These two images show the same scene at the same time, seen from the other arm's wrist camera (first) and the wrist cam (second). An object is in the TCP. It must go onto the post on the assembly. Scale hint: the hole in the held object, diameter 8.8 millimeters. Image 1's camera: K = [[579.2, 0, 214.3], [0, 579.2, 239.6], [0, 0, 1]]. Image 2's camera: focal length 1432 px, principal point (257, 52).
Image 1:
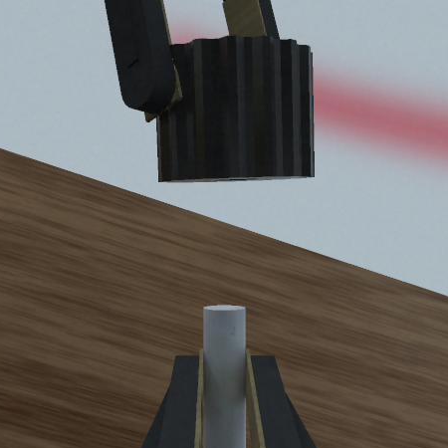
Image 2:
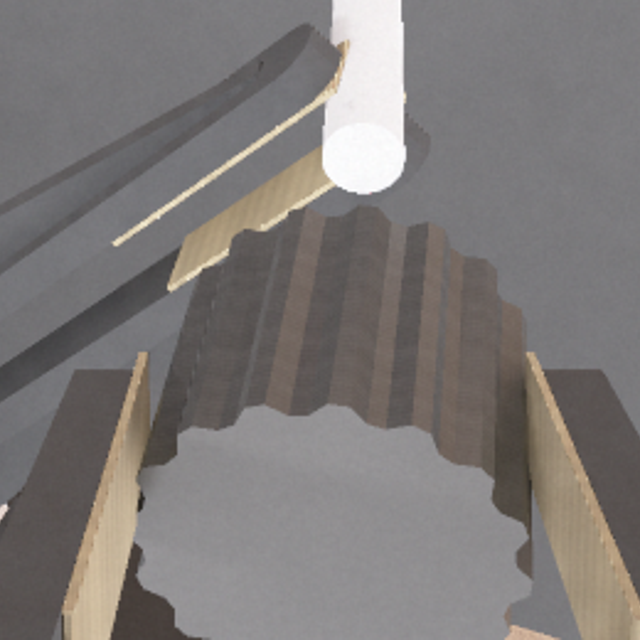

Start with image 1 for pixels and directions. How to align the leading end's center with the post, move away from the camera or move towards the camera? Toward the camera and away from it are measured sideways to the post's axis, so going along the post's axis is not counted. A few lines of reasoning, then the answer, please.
Image 1: leading end at (236, 179), post at (224, 307)
Image 2: leading end at (354, 345), post at (363, 158)
Let g be the gap along the axis, d the offset away from image 1's camera, and s the offset to the right in image 1
s ≈ 2.3 mm
In image 1 it looks 24.9 mm out along the axis: 0.99 g + 0.12 d = 24.9
In image 2 it looks -0.3 mm across the axis (right is positive): 0.73 d + 0.68 s = -0.3
Solving: g = 25.5 mm, d = -2.6 mm
Answer: Away

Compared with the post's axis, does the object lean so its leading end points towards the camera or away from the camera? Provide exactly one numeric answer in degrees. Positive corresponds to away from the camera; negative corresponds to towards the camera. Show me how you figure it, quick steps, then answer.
If it were straight, the object would be seen about 96° from end-on
It's seen about 91° from end-on
Its rear end leans 96 - 91 = 5° towards the camera, so its leading end points away from the camera
Answer: 5

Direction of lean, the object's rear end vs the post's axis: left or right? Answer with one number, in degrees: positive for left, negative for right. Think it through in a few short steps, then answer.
Leading end at (236, 179)
20 mm back along its center line: (233, 75)
If it were straight, that would be at (236, 77)
The difference has a component of 2.9 px left
At about 5.15 px/mm, that's 2.9 / 5.15 = 0.6 mm
Its rear end leans asin(0.6 / 20) = 2° that way, so its leading end points right
Answer: 2
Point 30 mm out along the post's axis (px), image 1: (224, 158)
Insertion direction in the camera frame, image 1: [0.00, 1.00, 0.01]
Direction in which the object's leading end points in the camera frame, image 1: [0.03, 1.00, 0.08]
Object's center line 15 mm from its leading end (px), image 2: (336, 471)
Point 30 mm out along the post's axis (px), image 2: (357, 348)
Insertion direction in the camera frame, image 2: [0.08, -0.47, 0.88]
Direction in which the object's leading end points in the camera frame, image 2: [0.15, -0.49, 0.86]
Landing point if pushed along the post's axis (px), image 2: (359, 186)
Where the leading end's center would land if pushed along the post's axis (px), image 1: (236, 309)

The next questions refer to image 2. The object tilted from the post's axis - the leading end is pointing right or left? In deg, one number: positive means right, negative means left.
4

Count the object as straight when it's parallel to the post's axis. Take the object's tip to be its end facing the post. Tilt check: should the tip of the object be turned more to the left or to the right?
left
